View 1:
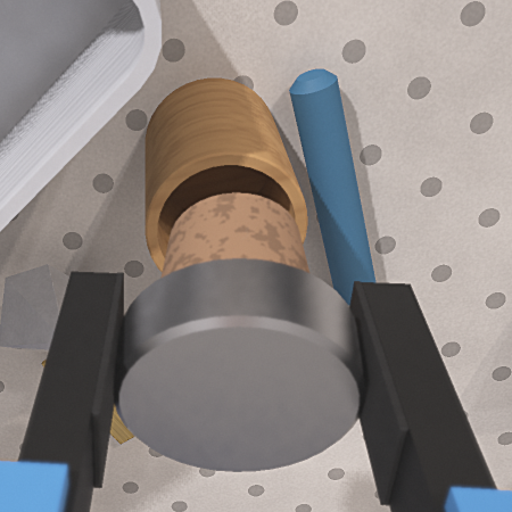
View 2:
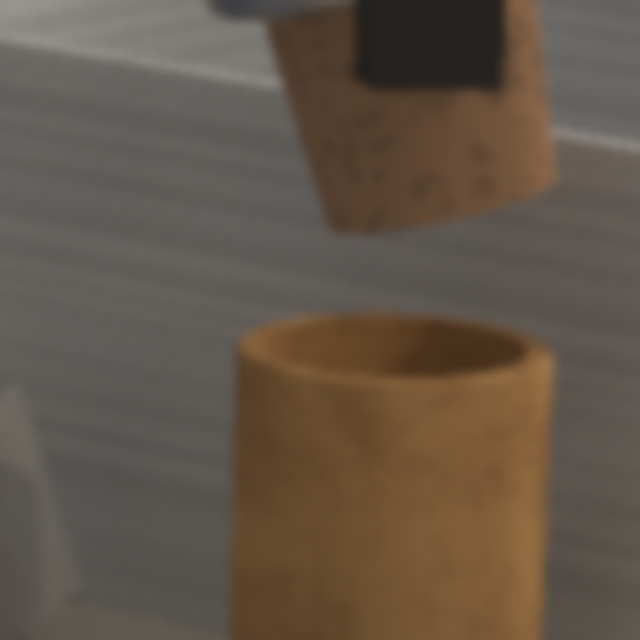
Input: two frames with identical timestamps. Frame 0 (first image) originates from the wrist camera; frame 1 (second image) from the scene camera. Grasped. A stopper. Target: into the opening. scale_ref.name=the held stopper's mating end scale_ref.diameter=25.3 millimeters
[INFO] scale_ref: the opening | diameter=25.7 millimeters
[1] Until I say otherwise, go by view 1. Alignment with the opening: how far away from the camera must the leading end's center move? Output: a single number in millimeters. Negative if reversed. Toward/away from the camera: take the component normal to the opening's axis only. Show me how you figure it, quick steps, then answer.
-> View 1: leading end at [234, 245], opening at [225, 229]
View 2: leading end at [442, 202], opening at [394, 347]
Let g be the gap along the axis, d the offset away from view 1's camera, and s the offset to the right in view 1
s ≈ 0.9 mm
In view 1 it looks 2.8 mm out along the axis: 0.46 g + 0.89 d - 0.01 s = 2.8
In view 2 it looks 13.8 mm out along the axis: 0.97 g - 0.08 d - 0.21 s = 13.8
Solving: g = 14.1 mm, d = -4.1 mm
So: 4.1
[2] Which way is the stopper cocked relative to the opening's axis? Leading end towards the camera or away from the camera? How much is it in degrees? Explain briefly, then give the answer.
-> If it were straight, the stopper would be seen about 28° from end-on
It's seen about 41° from end-on
Its back end leans 41 - 28 = 13° away from the camera, so its leading end points towards the camera
So: 13° towards
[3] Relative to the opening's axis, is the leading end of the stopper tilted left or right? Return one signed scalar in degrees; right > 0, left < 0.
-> 6
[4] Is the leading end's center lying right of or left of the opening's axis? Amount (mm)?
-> 0.9 mm right
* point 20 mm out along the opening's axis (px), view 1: [235, 284]
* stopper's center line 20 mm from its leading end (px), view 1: [235, 331]
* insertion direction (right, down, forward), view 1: [0.04, -0.57, 0.82]
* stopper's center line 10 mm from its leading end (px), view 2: [420, 99]
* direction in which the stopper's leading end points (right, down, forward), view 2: [0.22, 0.94, 0.28]
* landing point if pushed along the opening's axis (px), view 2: [437, 347]
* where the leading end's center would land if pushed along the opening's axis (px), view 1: [227, 209]
